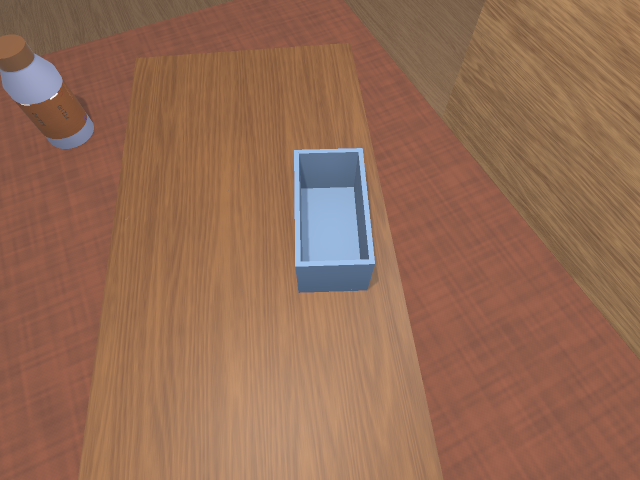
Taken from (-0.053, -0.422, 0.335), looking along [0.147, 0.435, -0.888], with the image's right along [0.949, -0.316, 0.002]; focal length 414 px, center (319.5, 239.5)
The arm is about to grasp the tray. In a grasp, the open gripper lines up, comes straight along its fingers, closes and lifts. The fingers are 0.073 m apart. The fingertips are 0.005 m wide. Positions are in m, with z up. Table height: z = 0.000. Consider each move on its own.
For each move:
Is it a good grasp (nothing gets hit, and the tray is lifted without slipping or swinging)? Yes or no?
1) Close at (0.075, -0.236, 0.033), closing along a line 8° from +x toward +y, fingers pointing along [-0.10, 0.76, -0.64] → No
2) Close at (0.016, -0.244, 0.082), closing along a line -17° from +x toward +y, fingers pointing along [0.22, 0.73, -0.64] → No
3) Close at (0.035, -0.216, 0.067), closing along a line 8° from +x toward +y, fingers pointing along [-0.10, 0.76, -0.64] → No
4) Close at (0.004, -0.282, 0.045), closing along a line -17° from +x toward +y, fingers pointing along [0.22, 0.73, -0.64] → Yes
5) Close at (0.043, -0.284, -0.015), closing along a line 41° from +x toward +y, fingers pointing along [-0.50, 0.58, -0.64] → No
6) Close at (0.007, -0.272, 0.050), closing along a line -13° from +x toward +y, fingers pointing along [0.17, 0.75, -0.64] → Yes
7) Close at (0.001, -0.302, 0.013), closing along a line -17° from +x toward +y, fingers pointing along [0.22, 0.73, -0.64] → Yes
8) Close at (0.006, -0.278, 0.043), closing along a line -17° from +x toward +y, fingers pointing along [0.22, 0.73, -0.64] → Yes
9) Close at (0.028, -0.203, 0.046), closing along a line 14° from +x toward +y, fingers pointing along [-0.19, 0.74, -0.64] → No
